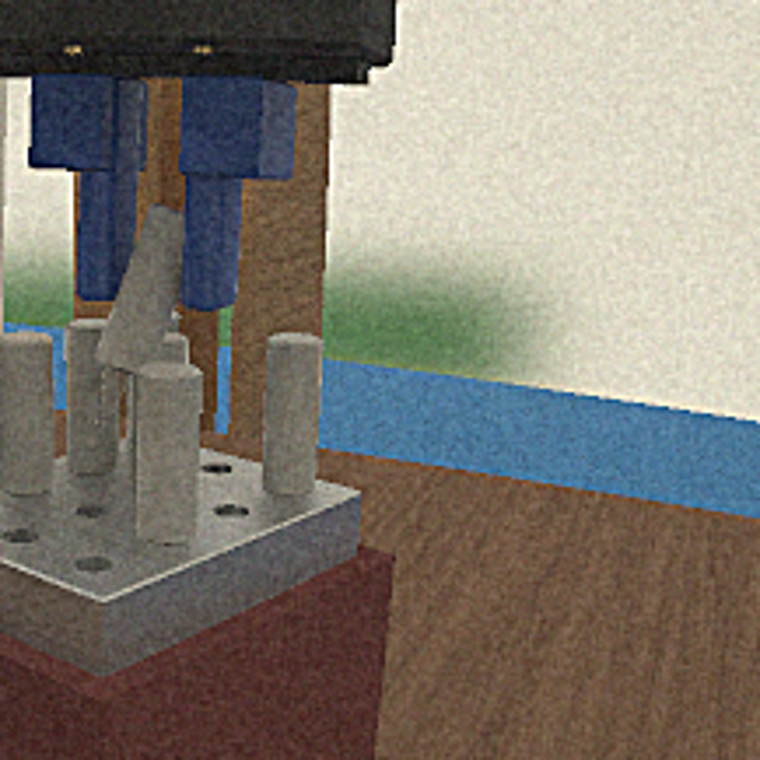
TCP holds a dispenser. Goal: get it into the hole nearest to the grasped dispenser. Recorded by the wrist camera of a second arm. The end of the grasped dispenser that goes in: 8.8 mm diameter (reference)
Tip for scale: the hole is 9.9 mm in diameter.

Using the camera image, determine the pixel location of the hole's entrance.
(93, 511)

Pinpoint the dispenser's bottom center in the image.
(100, 424)

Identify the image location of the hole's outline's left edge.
(74, 511)

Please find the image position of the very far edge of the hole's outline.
(93, 505)

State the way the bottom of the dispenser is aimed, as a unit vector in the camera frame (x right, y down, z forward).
[-0.35, 0.91, 0.22]

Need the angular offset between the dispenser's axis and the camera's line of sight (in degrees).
80.6

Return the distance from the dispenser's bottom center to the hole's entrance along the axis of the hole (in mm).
23

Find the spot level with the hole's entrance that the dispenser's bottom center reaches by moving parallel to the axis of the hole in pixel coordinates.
(99, 506)

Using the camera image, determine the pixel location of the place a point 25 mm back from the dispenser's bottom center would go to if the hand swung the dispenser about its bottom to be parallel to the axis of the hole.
(100, 332)

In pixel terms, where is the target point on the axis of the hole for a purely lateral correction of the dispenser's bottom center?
(93, 428)

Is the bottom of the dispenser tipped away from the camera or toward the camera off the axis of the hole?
Toward

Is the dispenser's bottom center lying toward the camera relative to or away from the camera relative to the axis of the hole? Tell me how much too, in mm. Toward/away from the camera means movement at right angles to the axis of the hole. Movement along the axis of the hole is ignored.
Can't tell exactly from this view: probably between 1 mm toward and 11 mm away. I'd look again from closer, or from another side.

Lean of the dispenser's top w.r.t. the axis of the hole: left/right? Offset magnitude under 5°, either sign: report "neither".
Right

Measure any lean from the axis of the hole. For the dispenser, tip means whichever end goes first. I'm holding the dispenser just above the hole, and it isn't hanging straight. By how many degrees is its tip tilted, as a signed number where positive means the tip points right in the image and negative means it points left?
-20.0°

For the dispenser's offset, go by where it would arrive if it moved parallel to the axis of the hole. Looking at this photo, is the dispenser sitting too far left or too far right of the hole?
It's sitting too far right.

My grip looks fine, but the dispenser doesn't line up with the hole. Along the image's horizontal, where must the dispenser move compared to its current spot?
To the left of it.
